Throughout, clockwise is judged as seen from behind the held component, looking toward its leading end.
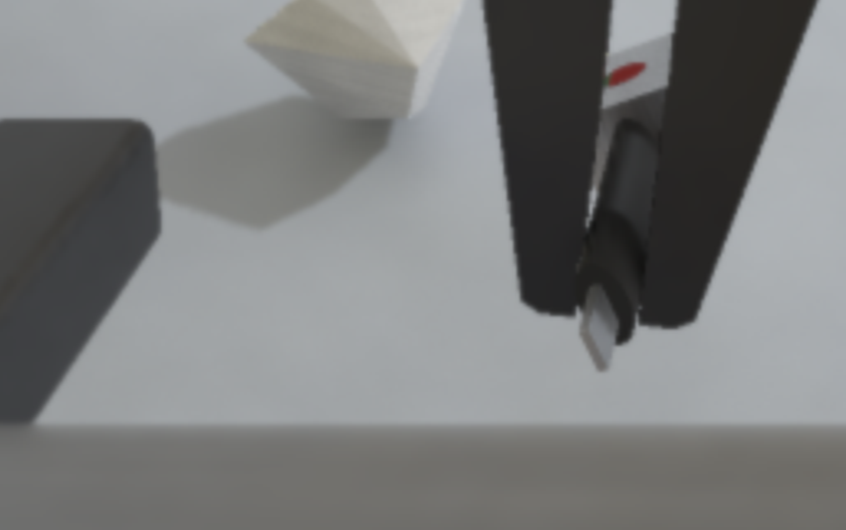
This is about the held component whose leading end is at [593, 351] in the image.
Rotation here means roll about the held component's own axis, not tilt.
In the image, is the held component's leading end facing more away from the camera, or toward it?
toward
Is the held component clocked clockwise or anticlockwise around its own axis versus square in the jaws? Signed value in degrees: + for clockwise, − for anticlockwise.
29.7
